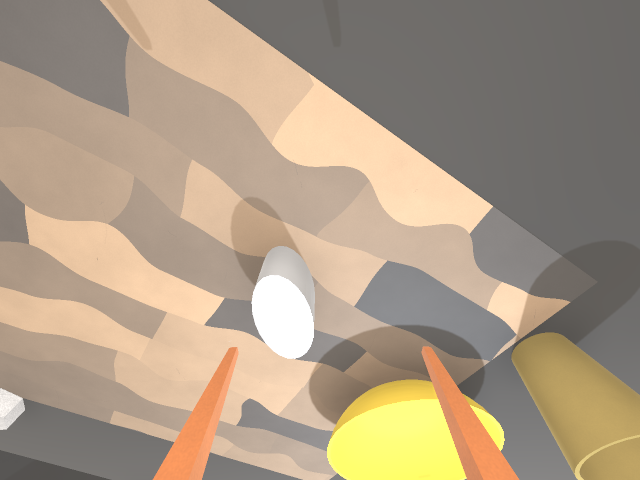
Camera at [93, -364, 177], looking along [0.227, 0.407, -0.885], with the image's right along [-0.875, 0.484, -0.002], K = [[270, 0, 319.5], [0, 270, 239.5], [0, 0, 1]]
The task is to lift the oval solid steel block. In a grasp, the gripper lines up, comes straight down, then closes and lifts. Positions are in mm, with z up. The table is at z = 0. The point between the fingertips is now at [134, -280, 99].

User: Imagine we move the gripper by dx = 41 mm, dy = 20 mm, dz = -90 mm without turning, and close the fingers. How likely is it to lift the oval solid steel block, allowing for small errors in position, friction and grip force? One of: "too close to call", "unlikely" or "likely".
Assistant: likely

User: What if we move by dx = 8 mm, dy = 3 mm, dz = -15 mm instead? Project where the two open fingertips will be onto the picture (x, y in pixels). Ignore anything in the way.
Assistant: [236, 333] and [397, 333]

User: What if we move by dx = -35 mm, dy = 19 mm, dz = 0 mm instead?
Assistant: [332, 348] and [517, 348]
